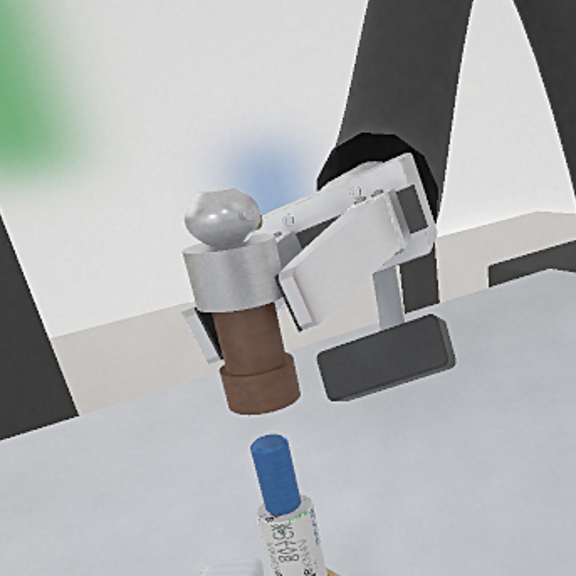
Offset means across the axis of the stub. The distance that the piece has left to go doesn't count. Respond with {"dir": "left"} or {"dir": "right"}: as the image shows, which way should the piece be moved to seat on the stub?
{"dir": "left"}
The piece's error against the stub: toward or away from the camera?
Away
